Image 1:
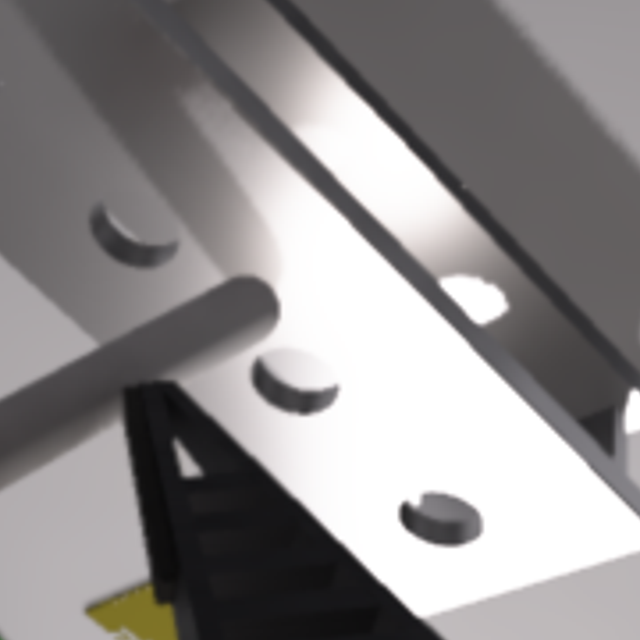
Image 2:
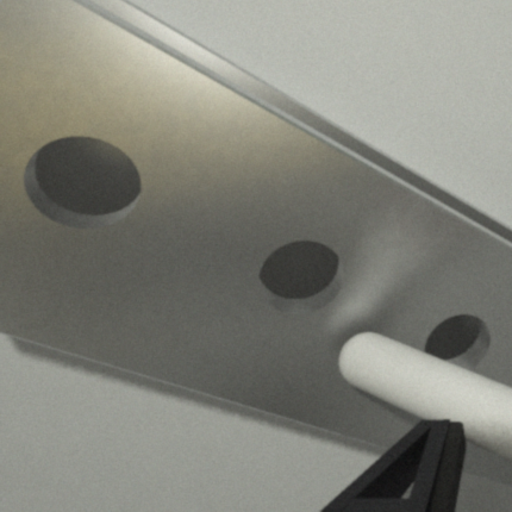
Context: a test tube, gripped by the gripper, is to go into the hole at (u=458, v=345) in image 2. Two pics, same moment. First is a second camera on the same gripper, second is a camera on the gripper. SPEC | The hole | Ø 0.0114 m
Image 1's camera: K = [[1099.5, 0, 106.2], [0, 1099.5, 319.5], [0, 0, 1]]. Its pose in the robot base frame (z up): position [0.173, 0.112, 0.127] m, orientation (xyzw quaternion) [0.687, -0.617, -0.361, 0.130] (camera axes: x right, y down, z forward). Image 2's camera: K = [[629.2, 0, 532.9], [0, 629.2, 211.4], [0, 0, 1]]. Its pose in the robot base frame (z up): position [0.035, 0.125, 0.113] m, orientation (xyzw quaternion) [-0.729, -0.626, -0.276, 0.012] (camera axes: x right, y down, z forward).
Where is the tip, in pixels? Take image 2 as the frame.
[348, 352]
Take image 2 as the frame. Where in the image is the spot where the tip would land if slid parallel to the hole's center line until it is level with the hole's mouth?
[348, 349]
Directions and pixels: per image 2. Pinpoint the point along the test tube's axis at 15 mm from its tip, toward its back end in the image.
[422, 384]
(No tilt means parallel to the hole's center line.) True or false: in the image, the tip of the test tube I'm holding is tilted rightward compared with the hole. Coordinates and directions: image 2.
False
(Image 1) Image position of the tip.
[270, 296]
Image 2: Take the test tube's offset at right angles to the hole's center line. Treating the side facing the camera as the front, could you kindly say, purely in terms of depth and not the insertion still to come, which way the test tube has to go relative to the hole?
Toward the back
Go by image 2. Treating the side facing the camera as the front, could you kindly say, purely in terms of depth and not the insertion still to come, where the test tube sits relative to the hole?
In front of it
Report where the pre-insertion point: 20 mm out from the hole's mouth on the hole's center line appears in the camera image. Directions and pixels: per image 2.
[503, 418]
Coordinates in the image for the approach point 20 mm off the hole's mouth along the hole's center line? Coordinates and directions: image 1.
[74, 336]
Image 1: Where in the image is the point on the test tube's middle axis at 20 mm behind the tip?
[139, 368]
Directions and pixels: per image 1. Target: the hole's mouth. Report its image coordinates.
[134, 230]
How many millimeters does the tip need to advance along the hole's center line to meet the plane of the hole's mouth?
0.8 mm
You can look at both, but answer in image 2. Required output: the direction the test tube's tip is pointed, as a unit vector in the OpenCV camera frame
[-0.84, -0.19, 0.52]
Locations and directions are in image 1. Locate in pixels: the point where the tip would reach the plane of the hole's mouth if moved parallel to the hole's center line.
[271, 292]
